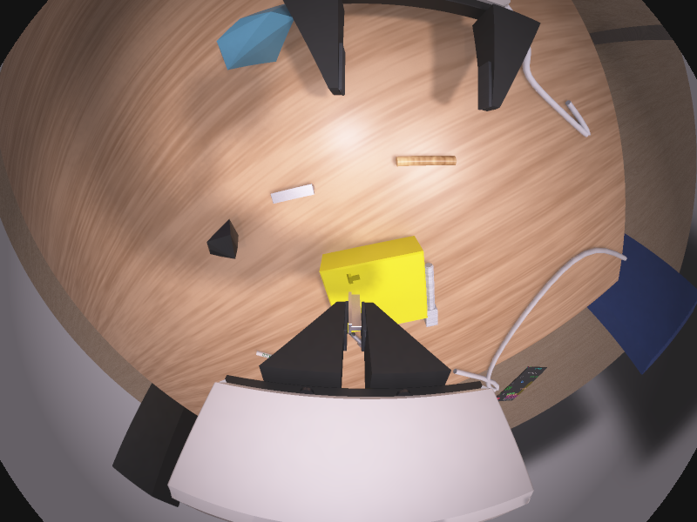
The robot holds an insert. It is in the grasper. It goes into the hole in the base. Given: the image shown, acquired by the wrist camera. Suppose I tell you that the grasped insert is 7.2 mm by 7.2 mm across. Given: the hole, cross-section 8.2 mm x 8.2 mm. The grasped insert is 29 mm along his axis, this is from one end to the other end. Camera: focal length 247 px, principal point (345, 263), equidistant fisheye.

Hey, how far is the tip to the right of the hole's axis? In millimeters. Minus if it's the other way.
-0.3
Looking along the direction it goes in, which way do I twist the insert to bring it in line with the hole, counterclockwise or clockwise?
Twist it 14° counterclockwise.
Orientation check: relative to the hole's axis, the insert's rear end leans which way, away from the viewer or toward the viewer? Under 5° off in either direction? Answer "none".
none
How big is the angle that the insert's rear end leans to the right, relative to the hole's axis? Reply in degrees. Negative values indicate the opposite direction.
0
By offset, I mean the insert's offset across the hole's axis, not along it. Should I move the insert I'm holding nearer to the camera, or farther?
I should move it nearer.
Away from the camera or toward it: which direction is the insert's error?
Away from the camera.
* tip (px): (353, 296)
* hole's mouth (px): (353, 278)
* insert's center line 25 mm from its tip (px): (354, 323)
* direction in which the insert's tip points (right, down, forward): [0.01, -0.49, 0.87]
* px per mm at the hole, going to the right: 1.5
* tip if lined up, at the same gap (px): (354, 290)
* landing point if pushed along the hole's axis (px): (353, 283)
